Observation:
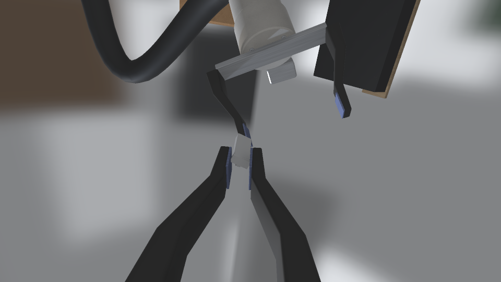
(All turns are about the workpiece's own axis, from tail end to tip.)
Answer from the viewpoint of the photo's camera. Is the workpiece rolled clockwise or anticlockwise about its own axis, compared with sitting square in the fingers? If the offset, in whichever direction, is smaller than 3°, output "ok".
Clockwise

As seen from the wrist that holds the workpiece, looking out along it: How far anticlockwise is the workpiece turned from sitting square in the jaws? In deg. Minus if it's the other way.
-25.5

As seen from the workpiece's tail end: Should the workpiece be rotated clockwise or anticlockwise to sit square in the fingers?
Anticlockwise
